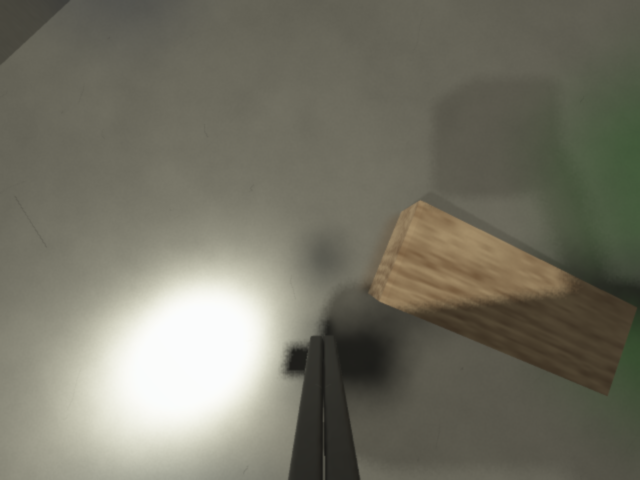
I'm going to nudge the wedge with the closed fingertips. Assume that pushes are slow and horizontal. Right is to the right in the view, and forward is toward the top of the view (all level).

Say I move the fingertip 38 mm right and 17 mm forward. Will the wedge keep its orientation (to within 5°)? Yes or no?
No
